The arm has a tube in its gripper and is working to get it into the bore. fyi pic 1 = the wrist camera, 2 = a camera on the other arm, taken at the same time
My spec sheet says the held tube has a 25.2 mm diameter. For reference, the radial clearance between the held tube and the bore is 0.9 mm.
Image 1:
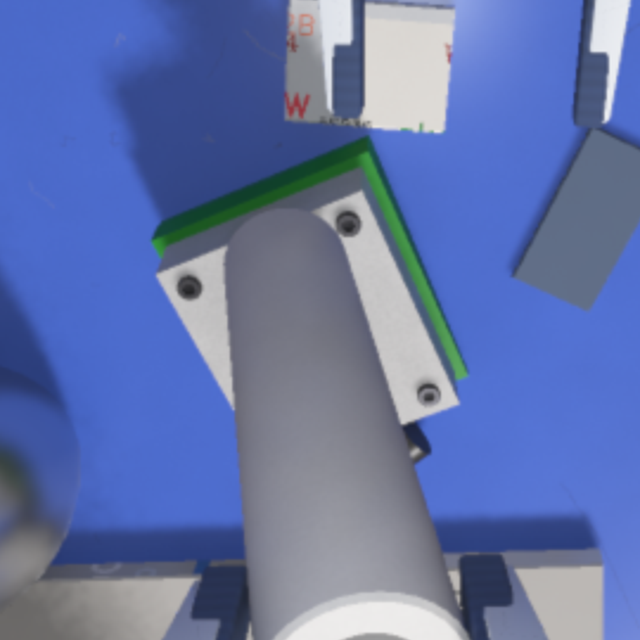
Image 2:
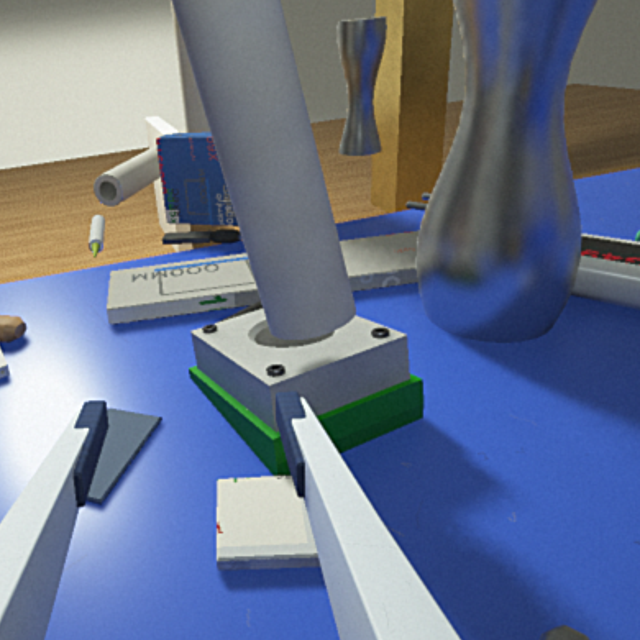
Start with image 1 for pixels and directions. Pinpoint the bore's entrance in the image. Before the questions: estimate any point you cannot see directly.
(304,353)
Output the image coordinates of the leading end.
(285,266)
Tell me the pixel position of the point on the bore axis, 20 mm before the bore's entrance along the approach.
(300,399)
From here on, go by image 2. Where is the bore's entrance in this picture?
(293,328)
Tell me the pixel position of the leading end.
(312,319)
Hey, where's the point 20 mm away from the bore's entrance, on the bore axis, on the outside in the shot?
(286,272)
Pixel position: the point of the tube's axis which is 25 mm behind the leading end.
(290,237)
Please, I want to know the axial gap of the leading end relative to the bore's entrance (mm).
12.9
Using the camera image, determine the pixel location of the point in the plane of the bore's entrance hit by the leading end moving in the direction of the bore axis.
(317,360)
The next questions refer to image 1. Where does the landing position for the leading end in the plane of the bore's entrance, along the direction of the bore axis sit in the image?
(289,240)
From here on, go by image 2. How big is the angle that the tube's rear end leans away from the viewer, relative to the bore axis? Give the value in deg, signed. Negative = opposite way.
-2
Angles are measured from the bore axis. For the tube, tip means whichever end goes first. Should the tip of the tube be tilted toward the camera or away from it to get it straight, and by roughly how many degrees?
Toward the camera, 2°
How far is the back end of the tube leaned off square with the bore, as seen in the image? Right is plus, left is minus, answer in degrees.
-8°
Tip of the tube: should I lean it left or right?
Left.
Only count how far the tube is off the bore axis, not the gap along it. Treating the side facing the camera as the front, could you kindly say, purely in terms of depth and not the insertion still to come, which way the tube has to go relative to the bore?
Toward the back
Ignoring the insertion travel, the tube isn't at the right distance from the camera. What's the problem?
It's too close to the camera.
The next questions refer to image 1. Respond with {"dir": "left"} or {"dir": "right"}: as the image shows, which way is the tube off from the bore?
{"dir": "left"}
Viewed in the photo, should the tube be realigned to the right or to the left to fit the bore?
Right
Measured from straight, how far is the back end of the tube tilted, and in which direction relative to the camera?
2°, toward the camera
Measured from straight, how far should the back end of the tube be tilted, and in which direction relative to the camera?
2°, away from the camera
